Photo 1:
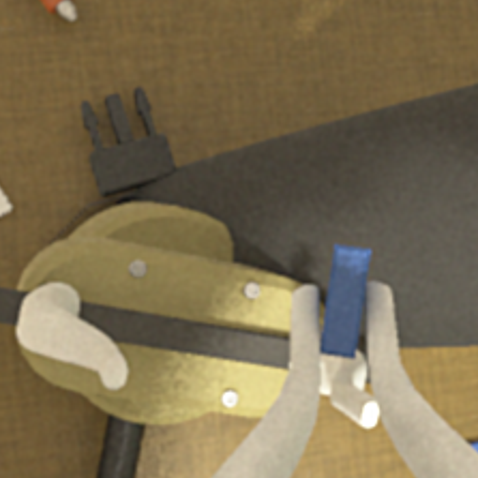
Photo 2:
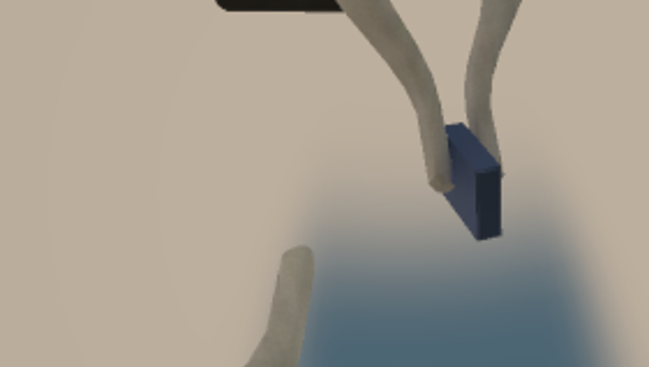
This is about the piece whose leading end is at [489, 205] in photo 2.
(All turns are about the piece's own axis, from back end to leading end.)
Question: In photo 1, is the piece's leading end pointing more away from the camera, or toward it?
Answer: away

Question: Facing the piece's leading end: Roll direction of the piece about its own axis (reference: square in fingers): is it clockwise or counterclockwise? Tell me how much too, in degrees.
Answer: counterclockwise, 11.4°

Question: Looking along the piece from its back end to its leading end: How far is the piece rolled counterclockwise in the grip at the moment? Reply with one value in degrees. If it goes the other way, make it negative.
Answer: -11.4

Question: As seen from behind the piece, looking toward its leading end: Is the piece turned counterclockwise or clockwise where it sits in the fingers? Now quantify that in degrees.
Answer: clockwise, 11.4°
